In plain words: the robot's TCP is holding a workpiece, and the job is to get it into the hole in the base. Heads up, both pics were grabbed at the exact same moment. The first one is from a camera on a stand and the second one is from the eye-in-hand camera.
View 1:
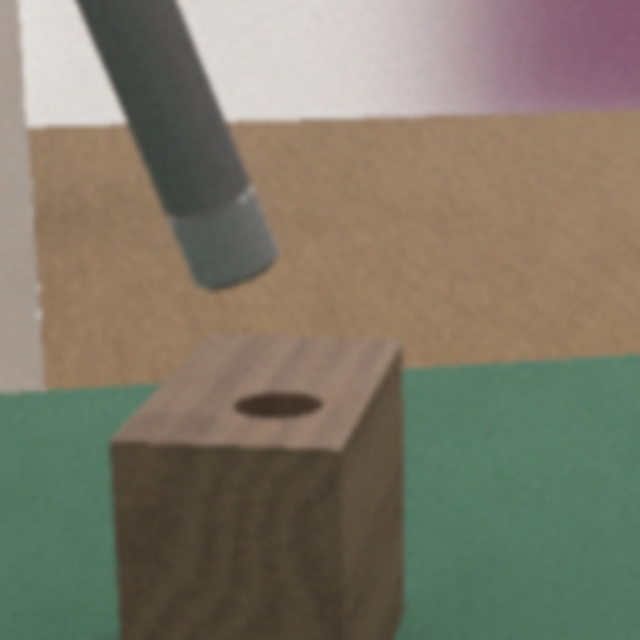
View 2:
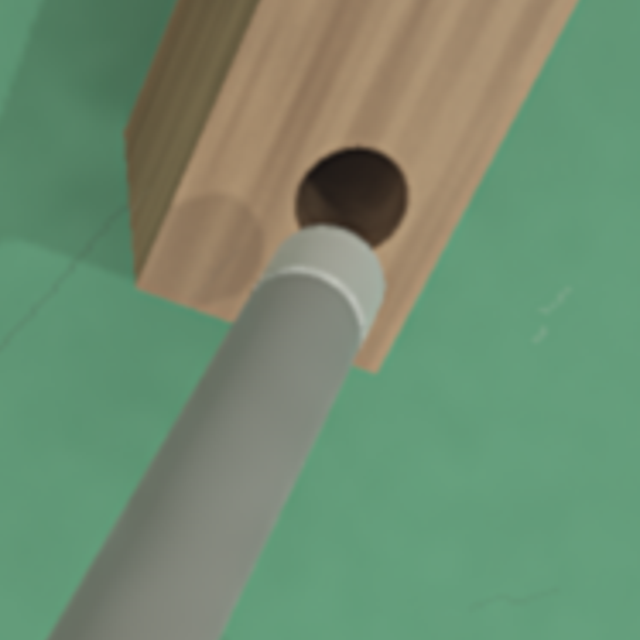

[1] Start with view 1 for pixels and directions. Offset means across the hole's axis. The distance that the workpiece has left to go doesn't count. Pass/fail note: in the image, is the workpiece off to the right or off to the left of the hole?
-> Off to the left

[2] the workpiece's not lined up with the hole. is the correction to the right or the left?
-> to the right

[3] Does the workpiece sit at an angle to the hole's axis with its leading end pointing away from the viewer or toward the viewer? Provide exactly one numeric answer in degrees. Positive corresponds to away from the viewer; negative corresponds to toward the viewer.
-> 5

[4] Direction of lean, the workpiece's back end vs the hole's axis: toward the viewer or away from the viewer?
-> toward

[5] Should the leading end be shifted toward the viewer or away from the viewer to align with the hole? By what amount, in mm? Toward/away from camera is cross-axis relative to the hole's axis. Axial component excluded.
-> away, 0.5 mm
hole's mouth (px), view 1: x=278, y=405
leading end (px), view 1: x=239, y=273
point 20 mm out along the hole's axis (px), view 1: x=273, y=247
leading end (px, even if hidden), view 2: x=328, y=277
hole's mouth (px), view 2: x=351, y=202
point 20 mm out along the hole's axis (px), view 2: x=378, y=293
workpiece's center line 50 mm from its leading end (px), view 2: x=165, y=582
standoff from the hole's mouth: 16.9 mm
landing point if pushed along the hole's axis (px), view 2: x=309, y=201
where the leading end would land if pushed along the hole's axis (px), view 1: x=244, y=407
